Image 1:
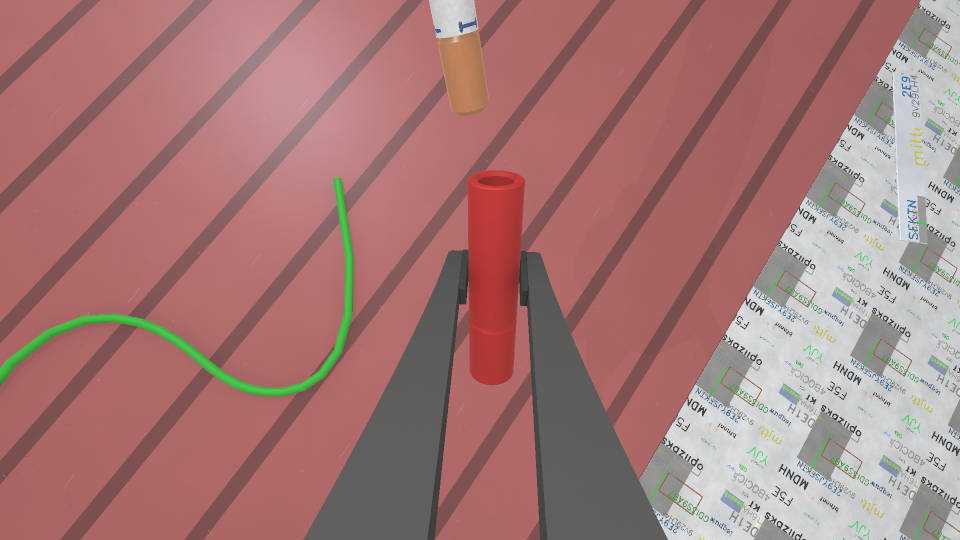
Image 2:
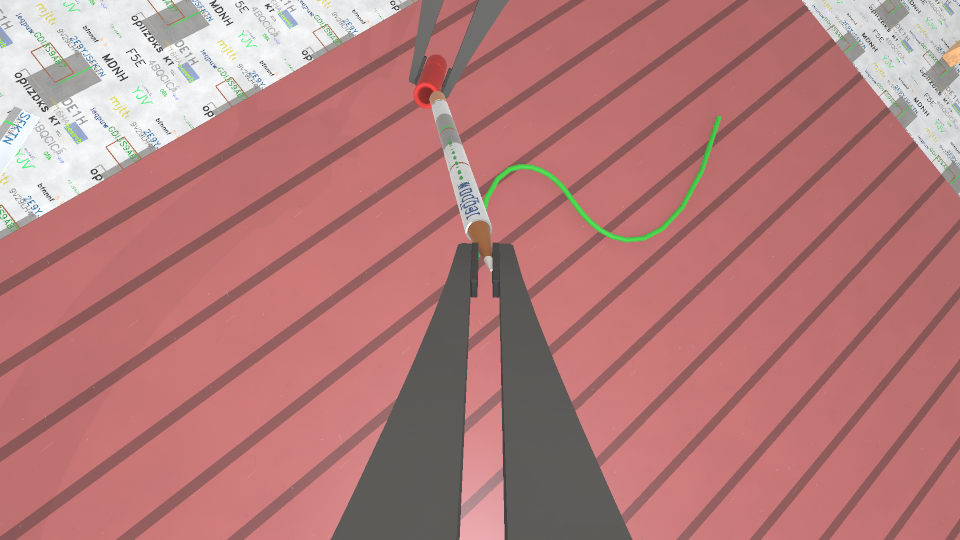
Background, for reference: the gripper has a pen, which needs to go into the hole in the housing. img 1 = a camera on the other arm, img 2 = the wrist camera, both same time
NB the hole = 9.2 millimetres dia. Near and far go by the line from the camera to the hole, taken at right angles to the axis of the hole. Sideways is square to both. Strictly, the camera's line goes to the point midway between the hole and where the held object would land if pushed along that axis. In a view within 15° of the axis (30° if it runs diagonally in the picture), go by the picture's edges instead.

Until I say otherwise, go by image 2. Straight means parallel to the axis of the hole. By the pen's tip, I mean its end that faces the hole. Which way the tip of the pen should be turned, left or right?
It should be turned to the right.
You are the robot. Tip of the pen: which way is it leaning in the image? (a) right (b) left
b
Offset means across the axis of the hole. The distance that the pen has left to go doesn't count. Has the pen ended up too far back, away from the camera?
No
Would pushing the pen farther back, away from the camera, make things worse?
No
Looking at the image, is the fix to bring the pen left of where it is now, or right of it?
The fix is to bring it left.
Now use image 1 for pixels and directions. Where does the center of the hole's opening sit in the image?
[496, 178]
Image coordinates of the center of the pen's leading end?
[471, 110]
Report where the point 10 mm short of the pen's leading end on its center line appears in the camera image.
[462, 60]
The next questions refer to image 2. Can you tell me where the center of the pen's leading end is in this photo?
[437, 98]
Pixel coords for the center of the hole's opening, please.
[425, 96]
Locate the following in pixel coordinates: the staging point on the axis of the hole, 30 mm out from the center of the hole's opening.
[419, 114]
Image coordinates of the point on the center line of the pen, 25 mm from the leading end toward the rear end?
[442, 114]
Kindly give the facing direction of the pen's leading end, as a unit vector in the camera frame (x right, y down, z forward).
[-0.16, -0.63, 0.76]
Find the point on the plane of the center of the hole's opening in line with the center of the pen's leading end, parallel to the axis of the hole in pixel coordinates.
[440, 88]
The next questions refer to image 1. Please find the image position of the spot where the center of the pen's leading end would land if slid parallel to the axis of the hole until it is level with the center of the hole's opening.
[471, 188]
